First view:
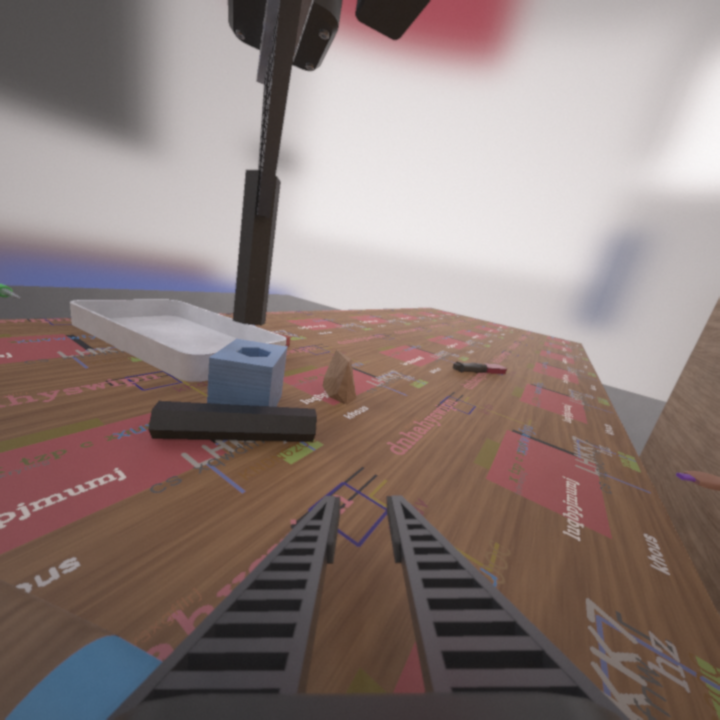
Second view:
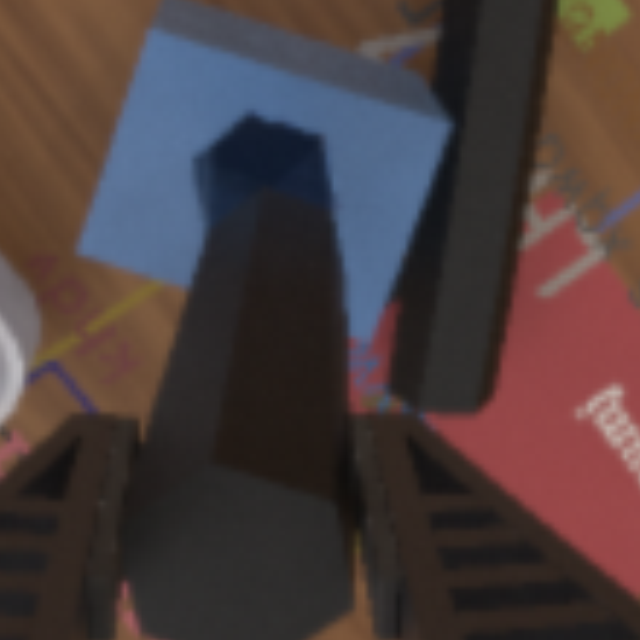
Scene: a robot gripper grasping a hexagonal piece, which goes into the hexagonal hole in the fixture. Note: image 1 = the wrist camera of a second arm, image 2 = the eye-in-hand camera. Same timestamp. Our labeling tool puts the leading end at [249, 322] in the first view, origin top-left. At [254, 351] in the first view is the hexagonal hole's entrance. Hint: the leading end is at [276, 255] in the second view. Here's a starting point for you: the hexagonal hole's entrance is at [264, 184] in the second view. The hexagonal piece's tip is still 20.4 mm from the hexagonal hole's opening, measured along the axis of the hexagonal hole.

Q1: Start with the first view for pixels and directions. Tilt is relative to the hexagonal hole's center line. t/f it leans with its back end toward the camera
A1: false
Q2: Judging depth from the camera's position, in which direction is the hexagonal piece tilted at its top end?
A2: Away from the camera's position
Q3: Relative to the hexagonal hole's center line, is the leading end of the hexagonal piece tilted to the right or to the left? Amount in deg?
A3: 1 degree left
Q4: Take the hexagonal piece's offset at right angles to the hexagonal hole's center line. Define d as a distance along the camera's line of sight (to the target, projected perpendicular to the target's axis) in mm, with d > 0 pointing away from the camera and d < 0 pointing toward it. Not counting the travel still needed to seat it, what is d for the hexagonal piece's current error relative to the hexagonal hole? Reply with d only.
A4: -1.8
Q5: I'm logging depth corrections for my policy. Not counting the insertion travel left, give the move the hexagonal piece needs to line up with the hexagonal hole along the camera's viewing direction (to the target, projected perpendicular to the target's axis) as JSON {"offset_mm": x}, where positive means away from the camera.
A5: {"offset_mm": 1.8}
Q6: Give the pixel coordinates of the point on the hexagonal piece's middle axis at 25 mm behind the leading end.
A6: [253, 283]
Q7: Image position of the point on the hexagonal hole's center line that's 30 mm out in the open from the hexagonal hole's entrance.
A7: [258, 308]
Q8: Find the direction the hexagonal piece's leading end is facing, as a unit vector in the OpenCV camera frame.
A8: [-0.18, 0.96, 0.22]
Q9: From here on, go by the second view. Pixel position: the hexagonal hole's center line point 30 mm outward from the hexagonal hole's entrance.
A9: [267, 244]
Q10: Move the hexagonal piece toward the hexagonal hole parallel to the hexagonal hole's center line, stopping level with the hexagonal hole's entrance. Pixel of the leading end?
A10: [274, 214]
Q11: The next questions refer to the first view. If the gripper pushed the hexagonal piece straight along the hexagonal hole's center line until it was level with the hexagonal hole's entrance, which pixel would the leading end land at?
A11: [247, 351]
